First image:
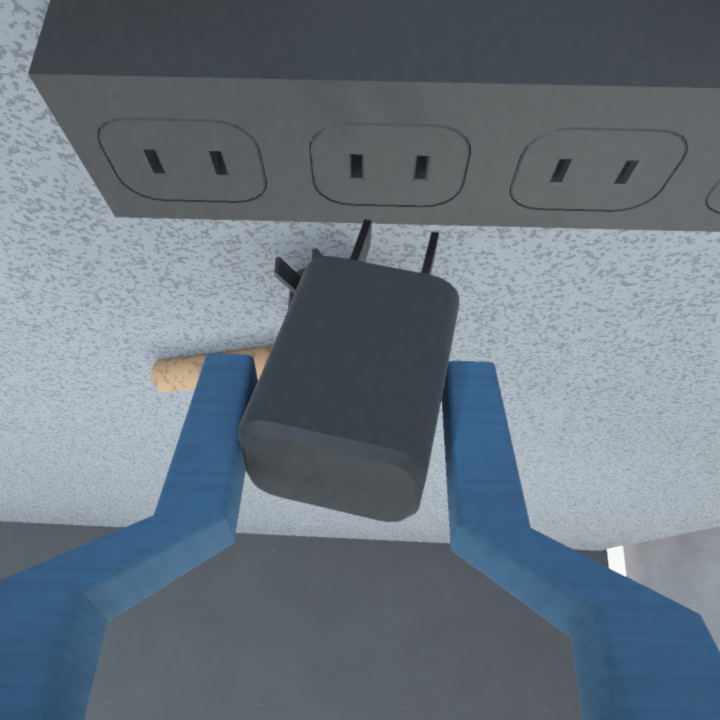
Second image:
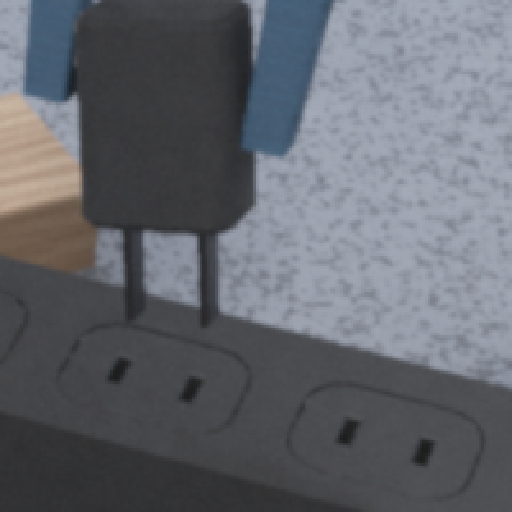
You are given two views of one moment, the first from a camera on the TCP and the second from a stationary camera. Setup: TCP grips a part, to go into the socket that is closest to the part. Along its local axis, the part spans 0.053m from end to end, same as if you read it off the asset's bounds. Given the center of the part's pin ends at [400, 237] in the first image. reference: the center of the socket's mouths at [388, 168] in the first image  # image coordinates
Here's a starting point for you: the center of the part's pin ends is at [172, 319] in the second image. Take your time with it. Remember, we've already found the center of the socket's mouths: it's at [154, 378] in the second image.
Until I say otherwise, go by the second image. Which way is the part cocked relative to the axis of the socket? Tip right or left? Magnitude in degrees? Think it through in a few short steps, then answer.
Tip at [172, 319]
50 mm back along its center line: [163, 23]
If it were straight, that would be at [198, 66]
The difference has a component of 39.7 px left
At about 6.36 px/mm, that's 39.7 / 6.36 = 6.2 mm
Its rear end leans asin(6.2 / 50) = 7° that way, so its tip points right
Answer: 7° right
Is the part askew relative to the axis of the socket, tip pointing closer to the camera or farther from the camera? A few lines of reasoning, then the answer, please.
If it were straight, the part would be seen about 52° from end-on
It's seen about 71° from end-on
Its rear end leans 71 - 52 = 19° farther from the camera, so its tip points closer to the camera
Answer: closer
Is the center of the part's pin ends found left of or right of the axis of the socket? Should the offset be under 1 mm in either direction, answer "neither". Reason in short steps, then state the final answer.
Tip at [172, 319], socket at [154, 378]
Gap along the axis ≈ 14.6 mm
Pushed straight in, it lands at [165, 387]
Its miss has a component of 11.7 px right
Scale that way ≈ 6.0 px/mm
Offset = 11.7 / 6.0 = 2.0 mm
Answer: right
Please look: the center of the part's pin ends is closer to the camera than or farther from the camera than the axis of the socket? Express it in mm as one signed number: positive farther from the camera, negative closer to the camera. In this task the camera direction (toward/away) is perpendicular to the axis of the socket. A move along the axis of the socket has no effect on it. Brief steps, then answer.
The second image: tip at [172, 319], socket at [154, 378]
The first image: tip at [400, 237], socket at [388, 168]
Let g be the gap along the axis, d the offset away from the second image's camera, and s the offset to the right in the second image
s ≈ 1.9 mm
In the second image it looks 9.9 mm out along the axis: 0.78 g + 0.63 d = 9.9
In the first image it looks 12.5 mm out along the axis: 0.78 g - 0.61 d - 0.14 s = 12.5
Solving: g = 14.6 mm, d = -2.3 mm
Answer: -2.3
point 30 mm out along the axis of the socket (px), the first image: [386, 305]
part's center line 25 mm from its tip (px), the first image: [371, 334]
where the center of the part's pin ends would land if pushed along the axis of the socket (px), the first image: [401, 174]
